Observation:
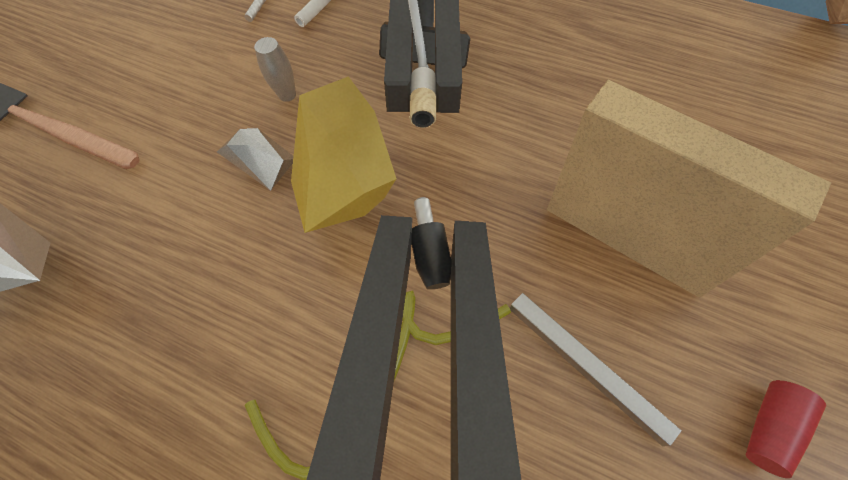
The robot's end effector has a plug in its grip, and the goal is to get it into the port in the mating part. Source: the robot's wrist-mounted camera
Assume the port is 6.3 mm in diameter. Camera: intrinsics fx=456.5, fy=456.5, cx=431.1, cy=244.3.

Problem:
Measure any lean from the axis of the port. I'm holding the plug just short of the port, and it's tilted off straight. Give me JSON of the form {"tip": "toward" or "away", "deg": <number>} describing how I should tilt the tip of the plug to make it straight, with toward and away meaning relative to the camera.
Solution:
{"tip": "away", "deg": 11}
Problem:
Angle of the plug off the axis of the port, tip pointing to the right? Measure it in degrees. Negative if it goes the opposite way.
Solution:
-11
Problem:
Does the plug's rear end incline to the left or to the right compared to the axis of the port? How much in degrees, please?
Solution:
11° right
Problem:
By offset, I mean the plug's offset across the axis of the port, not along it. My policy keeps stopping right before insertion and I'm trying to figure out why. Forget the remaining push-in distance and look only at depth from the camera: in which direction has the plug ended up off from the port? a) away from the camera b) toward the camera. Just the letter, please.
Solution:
b
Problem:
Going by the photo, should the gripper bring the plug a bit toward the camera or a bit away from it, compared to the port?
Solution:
A bit away from the camera, 3.1 mm.
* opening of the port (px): (422, 119)
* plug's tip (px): (421, 199)
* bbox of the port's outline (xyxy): [415, 113, 430, 124]
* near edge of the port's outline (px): (422, 113)
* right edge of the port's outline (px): (430, 119)
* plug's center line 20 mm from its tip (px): (431, 253)
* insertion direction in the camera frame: [0.00, -0.87, 0.49]
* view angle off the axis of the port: 46°
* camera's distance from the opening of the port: 18.8 cm
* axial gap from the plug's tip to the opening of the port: 40.7 mm
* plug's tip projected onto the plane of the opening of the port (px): (422, 113)
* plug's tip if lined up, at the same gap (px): (421, 204)
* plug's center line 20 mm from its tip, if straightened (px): (420, 250)
